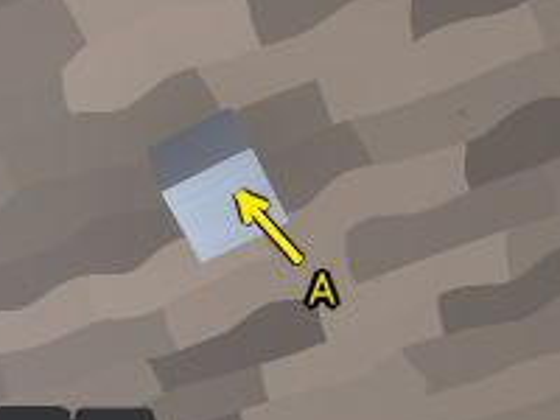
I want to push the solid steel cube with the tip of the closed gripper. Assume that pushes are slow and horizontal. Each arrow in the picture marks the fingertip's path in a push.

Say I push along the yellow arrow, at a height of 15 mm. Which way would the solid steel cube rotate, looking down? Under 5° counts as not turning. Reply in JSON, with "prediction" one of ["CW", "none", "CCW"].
{"prediction": "CCW"}
